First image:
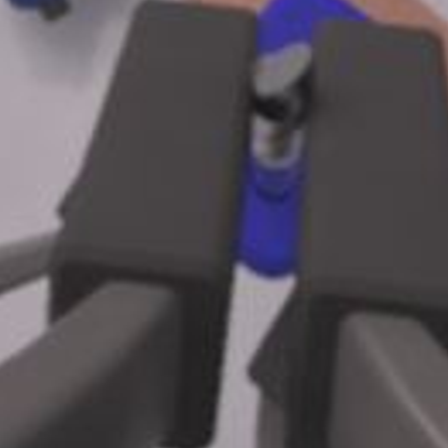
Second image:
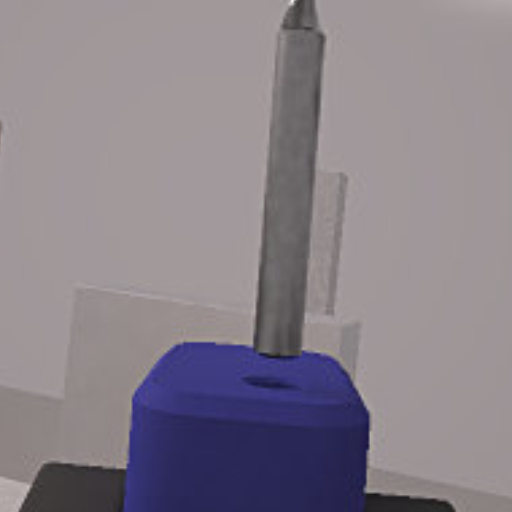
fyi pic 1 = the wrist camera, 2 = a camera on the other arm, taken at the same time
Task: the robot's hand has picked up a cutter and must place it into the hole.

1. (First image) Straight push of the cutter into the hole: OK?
Yes. It's lined up and straight, so guide it straight in.
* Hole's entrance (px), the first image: (274, 177)
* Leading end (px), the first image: (274, 175)
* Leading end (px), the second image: (277, 355)
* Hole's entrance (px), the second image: (275, 382)
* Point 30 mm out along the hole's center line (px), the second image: (304, 2)
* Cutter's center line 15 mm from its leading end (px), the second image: (291, 164)
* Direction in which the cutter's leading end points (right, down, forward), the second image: [-0.08, 1.00, -0.03]
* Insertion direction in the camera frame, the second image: [-0.08, 1.00, -0.03]
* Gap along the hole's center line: 2.1 mm
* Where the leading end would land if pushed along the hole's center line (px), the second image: (274, 382)
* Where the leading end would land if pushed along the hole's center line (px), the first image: (273, 177)
